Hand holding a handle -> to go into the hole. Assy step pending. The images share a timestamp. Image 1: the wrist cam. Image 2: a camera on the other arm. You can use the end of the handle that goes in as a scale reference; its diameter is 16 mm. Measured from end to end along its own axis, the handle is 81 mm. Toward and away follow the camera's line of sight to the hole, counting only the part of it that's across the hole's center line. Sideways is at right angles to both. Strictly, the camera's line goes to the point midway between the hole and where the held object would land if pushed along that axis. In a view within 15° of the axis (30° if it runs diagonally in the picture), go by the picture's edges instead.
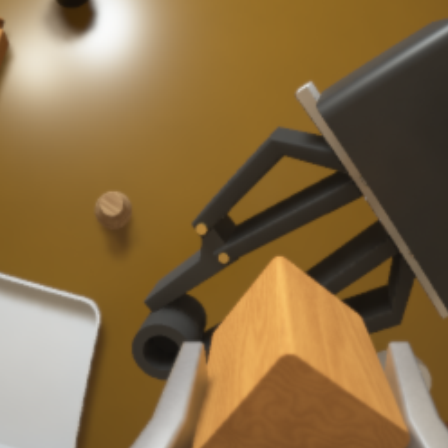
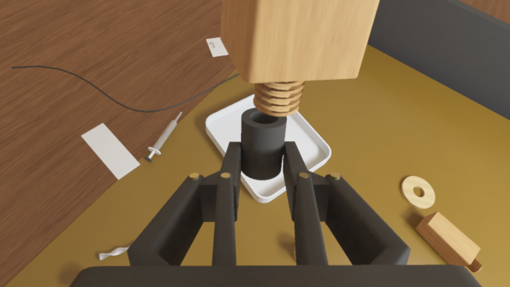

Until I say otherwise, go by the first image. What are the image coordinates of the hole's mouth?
[161, 353]

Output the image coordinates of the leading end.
[285, 312]

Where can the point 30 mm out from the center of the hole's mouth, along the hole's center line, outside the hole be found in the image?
[143, 389]

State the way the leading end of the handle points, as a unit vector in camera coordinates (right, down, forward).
[-0.05, -0.18, 0.98]

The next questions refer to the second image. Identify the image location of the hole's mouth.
[264, 117]

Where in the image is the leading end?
[275, 104]

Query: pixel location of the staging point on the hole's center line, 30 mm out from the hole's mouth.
[267, 68]

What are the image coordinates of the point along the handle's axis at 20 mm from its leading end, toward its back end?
[285, 45]

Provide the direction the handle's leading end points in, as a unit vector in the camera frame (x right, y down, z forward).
[-0.09, 0.79, 0.61]

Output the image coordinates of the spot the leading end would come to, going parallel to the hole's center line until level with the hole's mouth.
[268, 192]

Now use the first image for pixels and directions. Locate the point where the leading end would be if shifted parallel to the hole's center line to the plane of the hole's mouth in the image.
[287, 272]

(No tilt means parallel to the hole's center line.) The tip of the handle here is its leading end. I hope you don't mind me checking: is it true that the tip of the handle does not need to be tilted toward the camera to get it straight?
No

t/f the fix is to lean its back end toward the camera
false

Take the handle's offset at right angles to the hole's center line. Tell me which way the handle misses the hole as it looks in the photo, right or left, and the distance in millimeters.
Right, 38.7 millimeters

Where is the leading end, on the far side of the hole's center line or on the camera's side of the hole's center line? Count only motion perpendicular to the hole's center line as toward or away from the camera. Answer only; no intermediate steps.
camera's side

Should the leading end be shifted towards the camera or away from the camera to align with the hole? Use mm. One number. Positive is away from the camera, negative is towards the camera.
54.1
